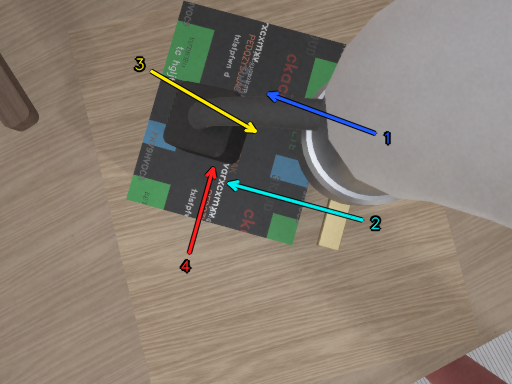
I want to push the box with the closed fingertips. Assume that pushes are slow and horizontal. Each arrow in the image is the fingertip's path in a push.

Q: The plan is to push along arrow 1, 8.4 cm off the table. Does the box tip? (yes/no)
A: no

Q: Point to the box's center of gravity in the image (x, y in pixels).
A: [240, 134]
